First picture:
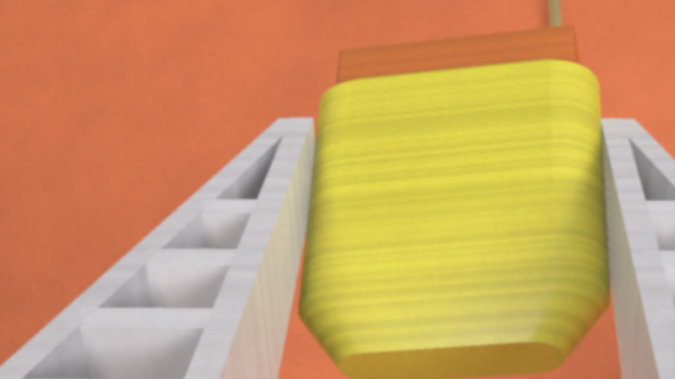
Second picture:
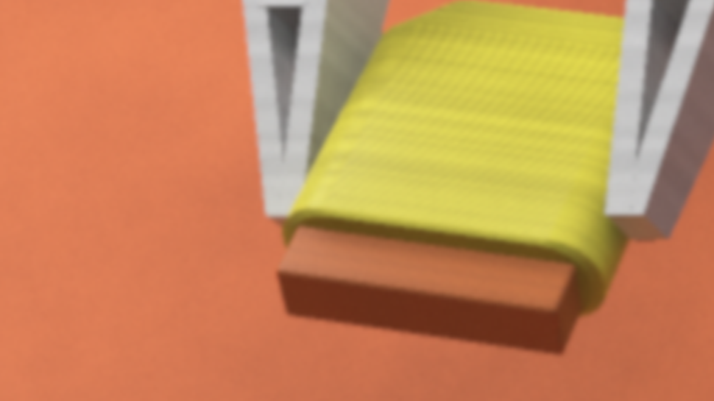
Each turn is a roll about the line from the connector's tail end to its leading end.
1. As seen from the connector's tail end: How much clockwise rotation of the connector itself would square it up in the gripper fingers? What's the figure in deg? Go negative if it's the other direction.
10

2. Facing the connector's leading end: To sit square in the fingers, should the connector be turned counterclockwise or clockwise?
counterclockwise
